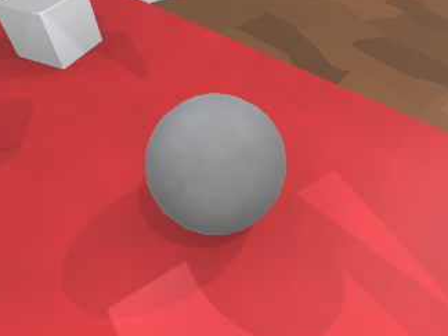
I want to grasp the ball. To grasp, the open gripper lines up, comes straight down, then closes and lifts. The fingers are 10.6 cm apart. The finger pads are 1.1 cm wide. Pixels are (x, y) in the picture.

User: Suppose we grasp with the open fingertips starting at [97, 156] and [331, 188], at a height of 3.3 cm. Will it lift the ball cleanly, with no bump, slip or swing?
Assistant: Yes
